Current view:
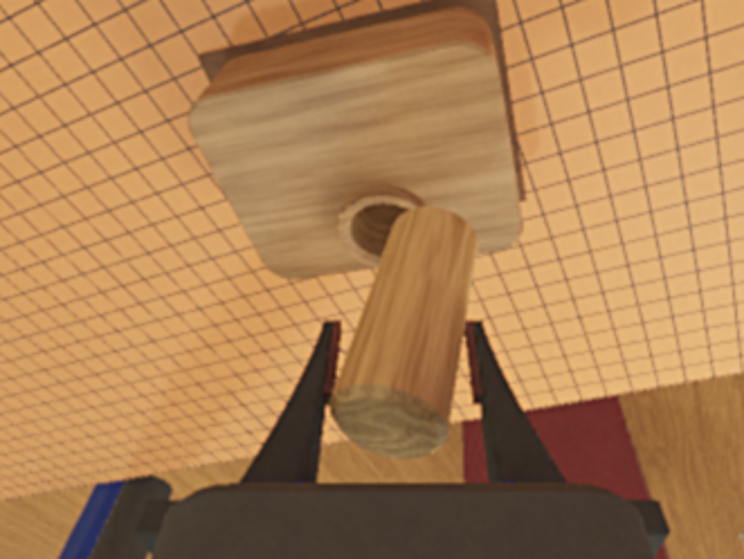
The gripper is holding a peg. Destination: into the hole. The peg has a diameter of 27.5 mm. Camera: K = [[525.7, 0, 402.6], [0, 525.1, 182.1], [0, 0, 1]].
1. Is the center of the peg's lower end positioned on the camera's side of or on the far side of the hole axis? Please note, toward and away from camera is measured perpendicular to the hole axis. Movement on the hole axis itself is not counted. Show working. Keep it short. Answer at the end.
Tip at (435, 236), hole at (385, 234)
Gap along the axis ≈ 24.7 mm
Pushed straight in, it lands at (436, 191)
Its miss has a component of 47.6 px towards the camera
Scale that way ≈ 2.11 px/mm
Offset = 47.6 / 2.11 = 22.6 mm
Answer: camera's side

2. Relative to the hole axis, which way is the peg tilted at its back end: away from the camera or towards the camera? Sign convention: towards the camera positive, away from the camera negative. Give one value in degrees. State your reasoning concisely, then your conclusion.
If it were straight, the peg would be seen about 41° from end-on
It's seen about 42° from end-on
Its back end leans 42 - 41 = 1° away from the camera, so its tip points towards the camera
Answer: -1

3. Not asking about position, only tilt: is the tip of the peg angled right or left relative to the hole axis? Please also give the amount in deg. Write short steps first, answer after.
Tip at (435, 236)
50 mm back along its center line: (400, 371)
If it were straight, that would be at (432, 374)
The difference has a component of 32.4 px left
At about 4.14 px/mm, that's 32.4 / 4.14 = 7.8 mm
Its back end leans asin(7.8 / 50) = 9° that way, so its tip points right
Answer: right, 9°
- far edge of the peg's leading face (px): (432, 263)
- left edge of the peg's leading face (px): (399, 230)
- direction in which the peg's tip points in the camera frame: [0.22, -0.57, 0.79]
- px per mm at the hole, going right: 2.6
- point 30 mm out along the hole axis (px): (377, 293)
